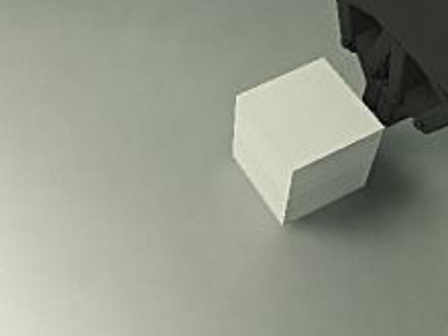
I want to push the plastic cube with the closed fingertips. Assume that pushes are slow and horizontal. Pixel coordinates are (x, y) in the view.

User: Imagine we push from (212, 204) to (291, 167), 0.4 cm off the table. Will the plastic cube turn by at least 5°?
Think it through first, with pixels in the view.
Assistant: In the view, it goes mostly right.
The center of mass is at (302, 142). Projected to the push's height, it's at (298, 164).
The push's line passes through the center of mass.
Pushing right, through the center of mass, slides it with almost no turn.
Answer: No
